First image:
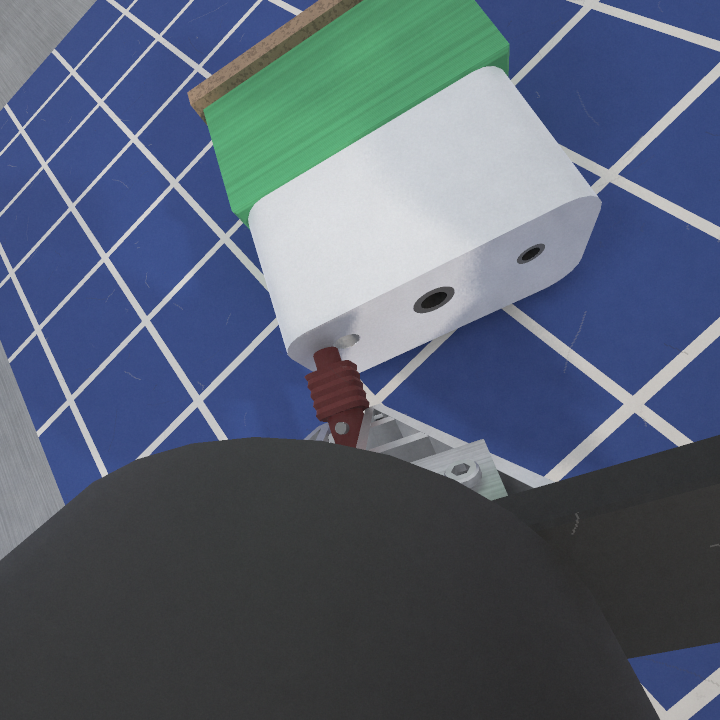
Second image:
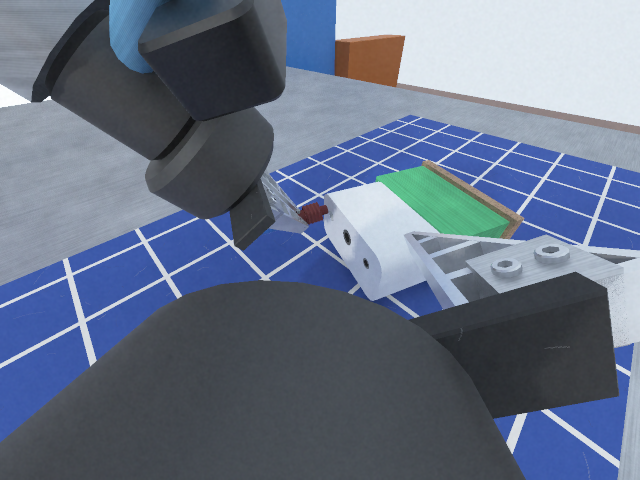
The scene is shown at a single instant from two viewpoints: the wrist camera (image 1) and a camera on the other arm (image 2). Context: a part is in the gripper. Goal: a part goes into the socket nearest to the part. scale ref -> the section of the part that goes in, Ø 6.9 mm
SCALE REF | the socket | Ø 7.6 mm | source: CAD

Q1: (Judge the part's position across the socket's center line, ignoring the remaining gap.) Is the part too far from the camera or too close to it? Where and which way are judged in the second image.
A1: Too far from the camera, by 3 mm.

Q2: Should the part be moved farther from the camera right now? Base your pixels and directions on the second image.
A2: No

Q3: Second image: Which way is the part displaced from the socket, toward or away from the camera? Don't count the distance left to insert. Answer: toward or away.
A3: away

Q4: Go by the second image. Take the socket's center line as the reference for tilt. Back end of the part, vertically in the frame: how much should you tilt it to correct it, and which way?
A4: 2°, up

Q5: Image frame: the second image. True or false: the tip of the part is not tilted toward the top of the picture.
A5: False

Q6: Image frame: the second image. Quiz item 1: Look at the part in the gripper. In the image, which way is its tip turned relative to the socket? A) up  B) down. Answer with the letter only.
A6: A

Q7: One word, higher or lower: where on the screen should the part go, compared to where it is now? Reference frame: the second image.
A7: lower

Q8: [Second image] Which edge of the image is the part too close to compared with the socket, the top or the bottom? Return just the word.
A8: top

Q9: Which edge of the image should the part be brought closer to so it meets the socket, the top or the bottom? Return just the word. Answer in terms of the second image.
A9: bottom

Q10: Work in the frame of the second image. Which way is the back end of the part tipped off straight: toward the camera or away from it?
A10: The back end is tipped away from the camera.
